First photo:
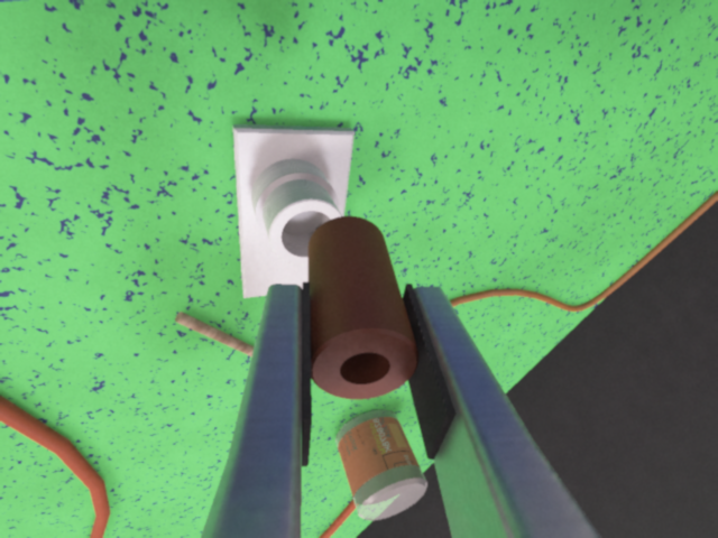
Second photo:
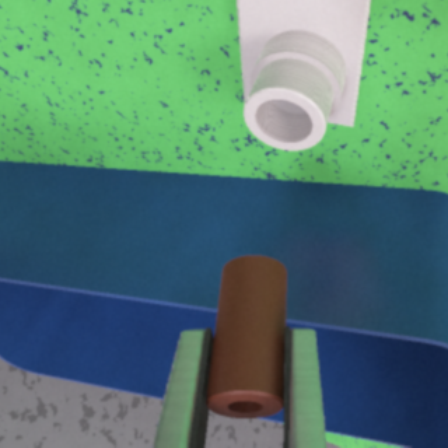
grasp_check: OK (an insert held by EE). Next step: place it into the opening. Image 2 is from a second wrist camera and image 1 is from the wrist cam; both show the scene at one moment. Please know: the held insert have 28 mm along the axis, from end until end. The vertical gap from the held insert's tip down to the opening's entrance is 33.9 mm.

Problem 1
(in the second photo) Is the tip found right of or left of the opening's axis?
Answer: Right

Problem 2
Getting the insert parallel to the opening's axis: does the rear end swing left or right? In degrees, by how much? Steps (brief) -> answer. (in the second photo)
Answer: Tip at (254, 272)
20 mm back along its center line: (248, 361)
If it were straight, that would be at (227, 359)
The difference has a component of 20.4 px right
At about 4.82 px/mm, that's 20.4 / 4.82 = 4.2 mm
Its rear end leans asin(4.2 / 20) = 12° that way, so its tip points left
So: 12 degrees left

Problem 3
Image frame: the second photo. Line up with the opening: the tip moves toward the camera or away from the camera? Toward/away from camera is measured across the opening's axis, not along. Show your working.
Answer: The second photo: tip at (254, 272), opening at (283, 121)
The first photo: tip at (347, 249), opening at (308, 234)
Let g be the gap along the axis, d the offset away from the second photo's camera, and s the offset to the right in the second photo
s ≈ 5.1 mm
In the second photo it looks 36.1 mm out along the axis: 0.72 g + 0.69 d - 0.02 s = 36.1
In the first photo it looks 5.6 mm out along the axis: 0.57 g - 0.67 d - 0.48 s = 5.6
Solving: g = 34.0 mm, d = 16.9 mm
So: Toward

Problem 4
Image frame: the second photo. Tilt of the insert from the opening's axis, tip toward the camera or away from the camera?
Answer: Away
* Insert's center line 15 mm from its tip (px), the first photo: (355, 302)
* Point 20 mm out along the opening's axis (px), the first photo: (327, 277)
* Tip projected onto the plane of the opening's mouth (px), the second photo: (288, 166)
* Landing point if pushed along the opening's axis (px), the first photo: (307, 177)
